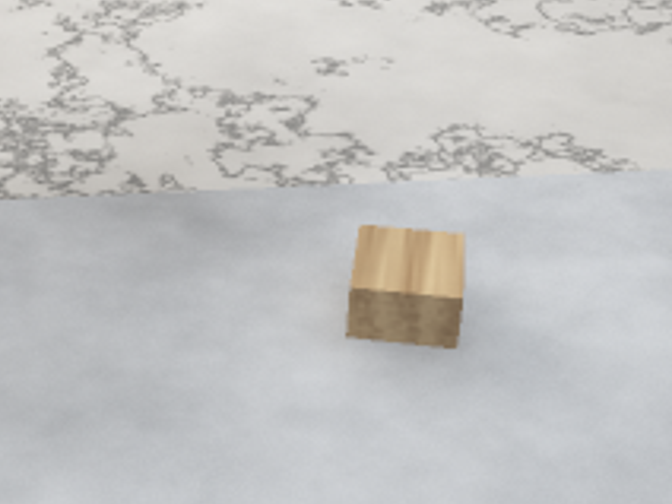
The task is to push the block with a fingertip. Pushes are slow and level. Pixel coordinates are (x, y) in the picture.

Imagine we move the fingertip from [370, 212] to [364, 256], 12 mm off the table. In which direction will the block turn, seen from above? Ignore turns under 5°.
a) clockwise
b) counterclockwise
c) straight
b
